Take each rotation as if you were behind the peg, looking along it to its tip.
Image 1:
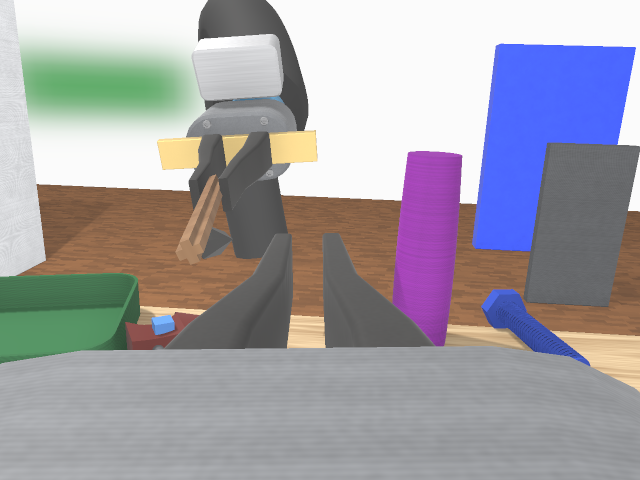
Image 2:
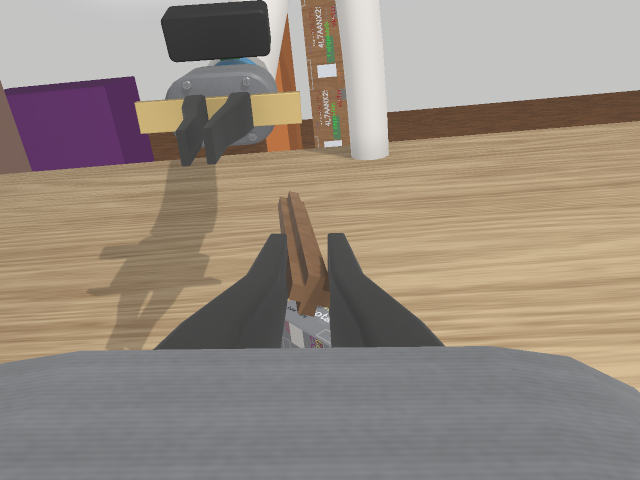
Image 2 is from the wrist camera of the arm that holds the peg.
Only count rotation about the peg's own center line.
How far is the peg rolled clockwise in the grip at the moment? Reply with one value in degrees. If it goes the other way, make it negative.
16
